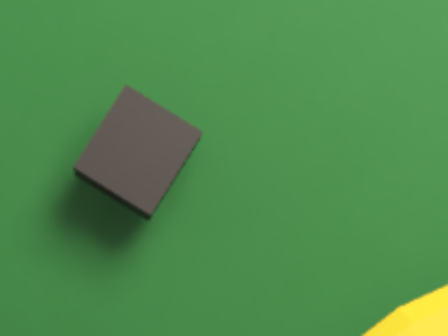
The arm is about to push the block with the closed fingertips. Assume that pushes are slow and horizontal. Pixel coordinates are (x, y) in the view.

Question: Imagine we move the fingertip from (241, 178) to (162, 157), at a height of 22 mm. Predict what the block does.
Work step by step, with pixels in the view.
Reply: In the view, it goes mostly left.
The center of mass is at (137, 153).
The push's line passes through the center of mass.
Pushing left, through the center of mass, slides it with almost no turn.
Answer: It slides along with almost no turn.
